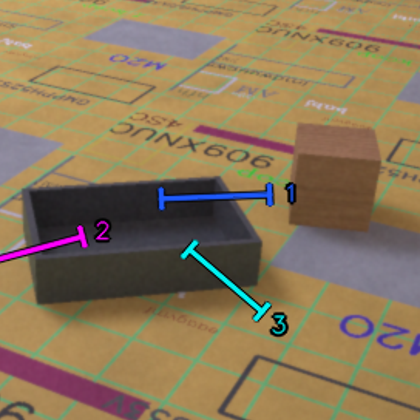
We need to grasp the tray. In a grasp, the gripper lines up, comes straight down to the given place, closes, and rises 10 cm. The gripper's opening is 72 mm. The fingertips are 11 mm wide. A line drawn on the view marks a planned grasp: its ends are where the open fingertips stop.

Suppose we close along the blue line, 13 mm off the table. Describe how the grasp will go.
A finger hits the tray on the way in.
